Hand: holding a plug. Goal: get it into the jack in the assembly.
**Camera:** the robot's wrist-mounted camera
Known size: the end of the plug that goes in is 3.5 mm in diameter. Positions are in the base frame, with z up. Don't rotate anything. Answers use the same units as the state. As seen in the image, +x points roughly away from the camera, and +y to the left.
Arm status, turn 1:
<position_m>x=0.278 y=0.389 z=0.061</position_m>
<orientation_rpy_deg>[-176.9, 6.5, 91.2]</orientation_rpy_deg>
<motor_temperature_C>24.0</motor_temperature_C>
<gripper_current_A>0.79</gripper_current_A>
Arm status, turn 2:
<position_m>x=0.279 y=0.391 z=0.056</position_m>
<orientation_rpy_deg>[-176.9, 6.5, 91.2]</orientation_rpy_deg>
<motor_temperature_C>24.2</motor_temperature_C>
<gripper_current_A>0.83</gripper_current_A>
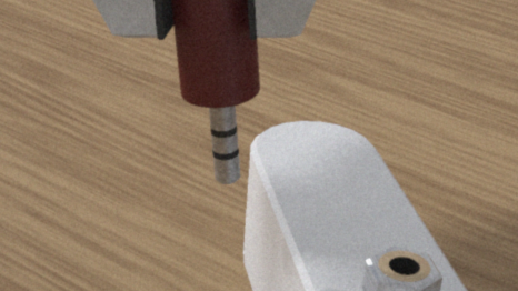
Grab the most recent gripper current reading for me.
0.83 A
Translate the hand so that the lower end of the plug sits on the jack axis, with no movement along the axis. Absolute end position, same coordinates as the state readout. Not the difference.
x=0.267 y=0.366 z=0.056
